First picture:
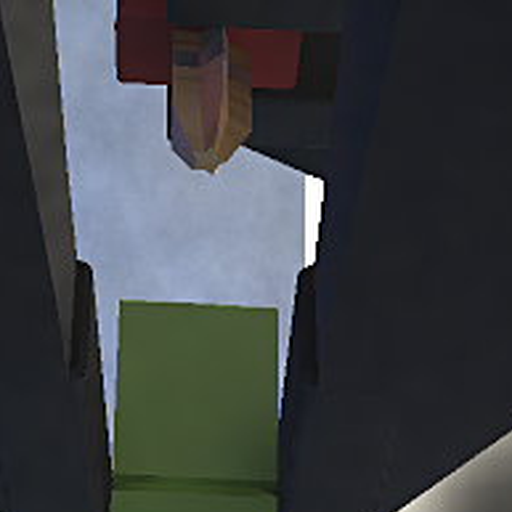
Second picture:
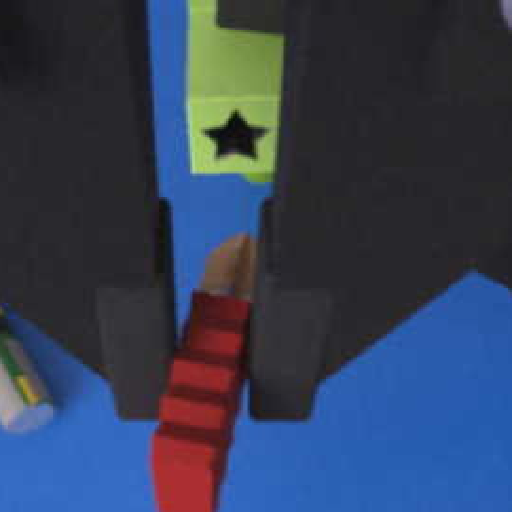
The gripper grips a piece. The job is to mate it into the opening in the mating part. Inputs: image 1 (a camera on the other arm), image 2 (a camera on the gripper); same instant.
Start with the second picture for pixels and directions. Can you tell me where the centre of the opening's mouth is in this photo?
[236, 138]
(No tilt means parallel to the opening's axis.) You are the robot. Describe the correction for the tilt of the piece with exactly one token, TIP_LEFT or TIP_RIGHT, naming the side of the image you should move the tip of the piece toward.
TIP_LEFT
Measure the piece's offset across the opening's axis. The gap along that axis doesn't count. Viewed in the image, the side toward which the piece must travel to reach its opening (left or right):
Left
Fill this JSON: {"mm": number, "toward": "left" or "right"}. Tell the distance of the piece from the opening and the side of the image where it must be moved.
{"mm": 1, "toward": "left"}
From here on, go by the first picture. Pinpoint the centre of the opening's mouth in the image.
[194, 341]
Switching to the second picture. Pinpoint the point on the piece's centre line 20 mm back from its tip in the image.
[213, 370]
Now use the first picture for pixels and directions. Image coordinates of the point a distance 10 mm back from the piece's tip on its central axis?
[207, 90]
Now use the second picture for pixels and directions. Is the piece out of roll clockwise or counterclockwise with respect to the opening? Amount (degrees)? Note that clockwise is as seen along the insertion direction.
2 degrees clockwise
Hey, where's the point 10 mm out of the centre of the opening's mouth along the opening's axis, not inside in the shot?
[236, 194]
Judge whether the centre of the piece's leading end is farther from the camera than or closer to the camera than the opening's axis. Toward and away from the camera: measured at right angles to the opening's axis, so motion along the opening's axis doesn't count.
closer
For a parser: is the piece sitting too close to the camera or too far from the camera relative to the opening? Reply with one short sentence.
It is too close to the camera.
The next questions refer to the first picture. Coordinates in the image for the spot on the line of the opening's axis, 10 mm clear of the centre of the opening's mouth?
[197, 246]
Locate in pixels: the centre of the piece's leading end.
[207, 160]
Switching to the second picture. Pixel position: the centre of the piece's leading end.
[245, 240]
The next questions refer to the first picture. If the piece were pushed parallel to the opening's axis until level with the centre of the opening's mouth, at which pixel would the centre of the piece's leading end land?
[204, 334]
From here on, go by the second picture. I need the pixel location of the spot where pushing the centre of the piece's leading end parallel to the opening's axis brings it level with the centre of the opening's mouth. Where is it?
[244, 134]
